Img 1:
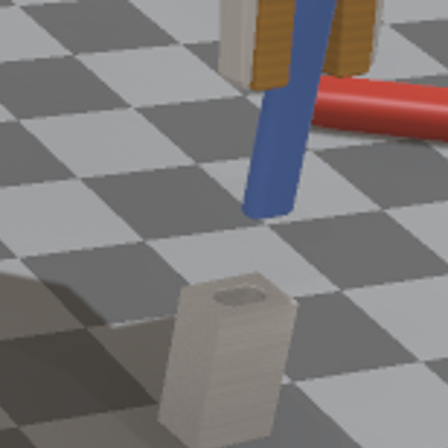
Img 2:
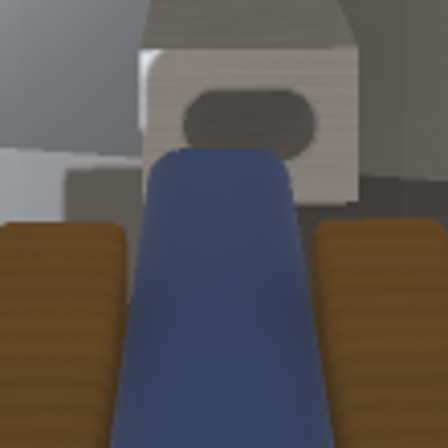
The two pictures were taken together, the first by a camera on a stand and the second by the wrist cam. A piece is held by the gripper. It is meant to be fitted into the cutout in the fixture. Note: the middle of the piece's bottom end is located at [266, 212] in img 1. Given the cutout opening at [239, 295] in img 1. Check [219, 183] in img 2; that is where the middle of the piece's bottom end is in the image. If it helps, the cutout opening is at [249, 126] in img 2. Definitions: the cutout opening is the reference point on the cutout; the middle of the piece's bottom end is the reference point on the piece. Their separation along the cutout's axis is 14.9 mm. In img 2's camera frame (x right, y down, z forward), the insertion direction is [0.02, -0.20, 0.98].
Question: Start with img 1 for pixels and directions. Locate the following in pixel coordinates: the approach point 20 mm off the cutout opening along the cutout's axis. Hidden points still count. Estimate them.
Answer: [261, 186]
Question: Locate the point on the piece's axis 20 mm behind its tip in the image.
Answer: [289, 99]
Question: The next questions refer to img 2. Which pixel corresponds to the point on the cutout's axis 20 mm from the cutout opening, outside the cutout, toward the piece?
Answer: [255, 202]
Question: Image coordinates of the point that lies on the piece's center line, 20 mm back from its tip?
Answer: [220, 282]
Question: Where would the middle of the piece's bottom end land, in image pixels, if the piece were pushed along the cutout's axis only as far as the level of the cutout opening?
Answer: [218, 128]
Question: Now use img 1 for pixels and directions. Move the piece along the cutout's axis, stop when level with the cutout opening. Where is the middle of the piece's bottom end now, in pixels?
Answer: [250, 292]
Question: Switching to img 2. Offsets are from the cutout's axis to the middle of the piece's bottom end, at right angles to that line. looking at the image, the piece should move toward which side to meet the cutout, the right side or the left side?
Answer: the right side
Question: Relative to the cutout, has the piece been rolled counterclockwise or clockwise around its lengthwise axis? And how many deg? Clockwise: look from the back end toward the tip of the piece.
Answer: 0°
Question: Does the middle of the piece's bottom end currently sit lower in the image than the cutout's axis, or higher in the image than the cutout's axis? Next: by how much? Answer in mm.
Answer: 0 mm
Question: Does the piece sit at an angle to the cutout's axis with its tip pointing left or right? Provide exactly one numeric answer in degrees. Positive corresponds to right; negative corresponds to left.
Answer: 0
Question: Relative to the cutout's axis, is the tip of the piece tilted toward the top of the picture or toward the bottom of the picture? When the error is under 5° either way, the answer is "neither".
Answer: neither
